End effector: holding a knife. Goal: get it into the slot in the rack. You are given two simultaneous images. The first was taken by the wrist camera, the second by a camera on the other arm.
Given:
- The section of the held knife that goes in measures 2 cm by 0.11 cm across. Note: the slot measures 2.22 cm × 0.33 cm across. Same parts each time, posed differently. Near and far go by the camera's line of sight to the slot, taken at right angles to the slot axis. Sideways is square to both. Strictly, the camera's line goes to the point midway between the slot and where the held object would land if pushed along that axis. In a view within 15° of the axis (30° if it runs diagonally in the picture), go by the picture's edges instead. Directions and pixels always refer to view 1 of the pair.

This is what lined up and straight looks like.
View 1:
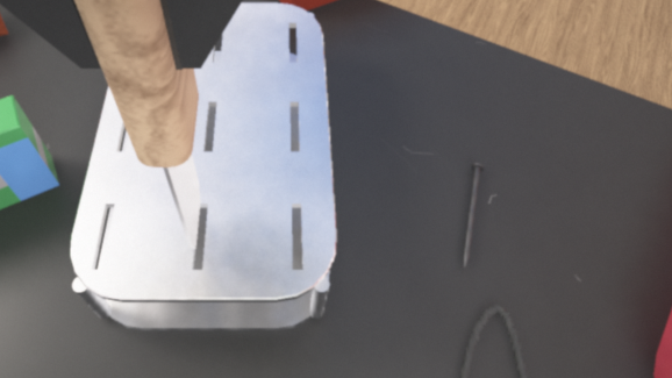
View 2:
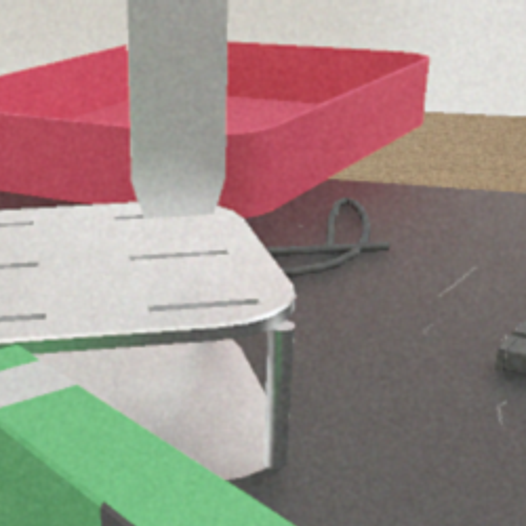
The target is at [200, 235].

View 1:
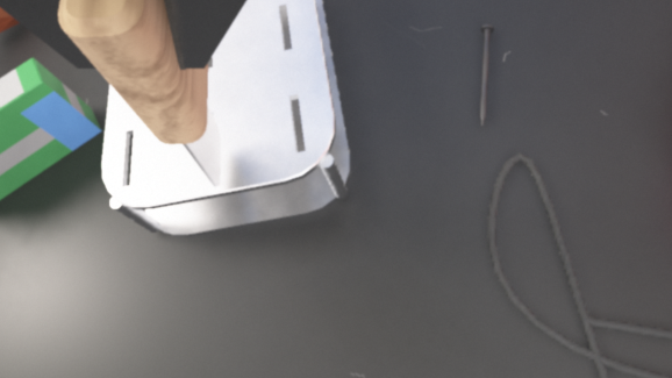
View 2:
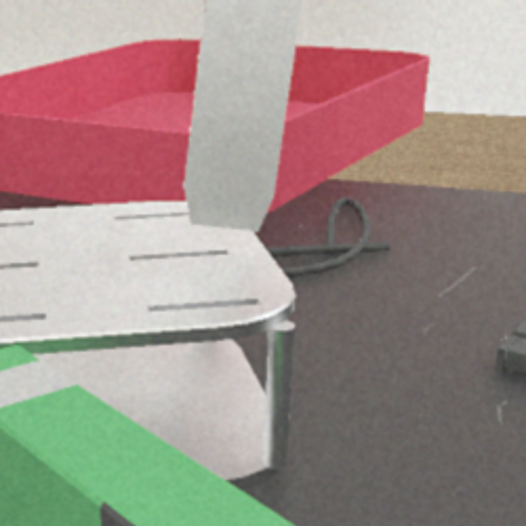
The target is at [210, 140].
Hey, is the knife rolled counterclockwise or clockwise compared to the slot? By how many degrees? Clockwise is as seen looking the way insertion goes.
5 degrees clockwise
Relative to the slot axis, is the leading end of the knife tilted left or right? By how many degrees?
3 degrees left
